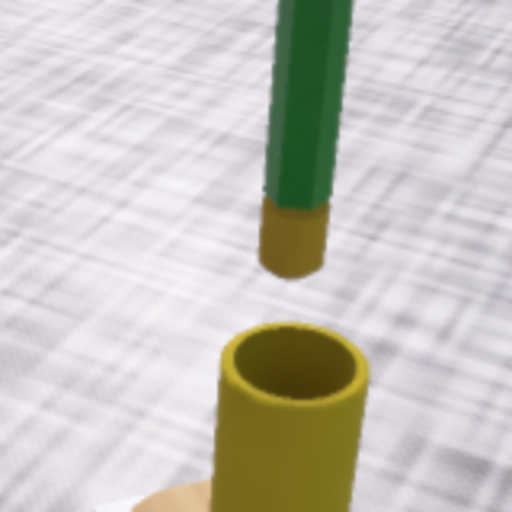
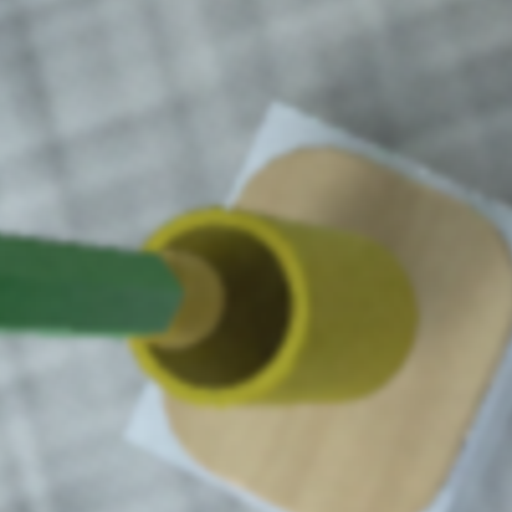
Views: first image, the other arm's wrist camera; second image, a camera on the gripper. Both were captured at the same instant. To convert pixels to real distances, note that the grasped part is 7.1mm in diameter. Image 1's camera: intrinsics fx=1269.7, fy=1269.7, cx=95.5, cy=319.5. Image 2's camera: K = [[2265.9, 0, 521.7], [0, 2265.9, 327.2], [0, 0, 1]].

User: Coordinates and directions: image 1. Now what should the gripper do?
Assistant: It's lined up and straight, so push it straight in.
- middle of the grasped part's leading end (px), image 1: [290, 267]
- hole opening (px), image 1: [294, 361]
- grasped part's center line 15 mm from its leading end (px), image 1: [302, 141]
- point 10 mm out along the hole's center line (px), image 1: [302, 289]
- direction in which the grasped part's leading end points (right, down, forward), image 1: [0.00, 0.83, 0.56]
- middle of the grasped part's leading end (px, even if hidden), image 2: [184, 299]
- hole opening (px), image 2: [214, 306]
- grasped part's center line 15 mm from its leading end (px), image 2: [108, 293]
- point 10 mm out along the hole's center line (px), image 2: [170, 303]
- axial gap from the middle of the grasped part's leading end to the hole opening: 14 mm
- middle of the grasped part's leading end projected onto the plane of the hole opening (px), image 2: [245, 305]
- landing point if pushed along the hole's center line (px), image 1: [279, 372]
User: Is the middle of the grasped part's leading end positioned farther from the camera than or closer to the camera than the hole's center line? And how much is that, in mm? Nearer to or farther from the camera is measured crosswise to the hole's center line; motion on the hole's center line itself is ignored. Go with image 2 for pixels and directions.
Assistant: 3 mm closer
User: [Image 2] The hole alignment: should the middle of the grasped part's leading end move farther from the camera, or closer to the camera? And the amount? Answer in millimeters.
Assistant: 3 mm farther
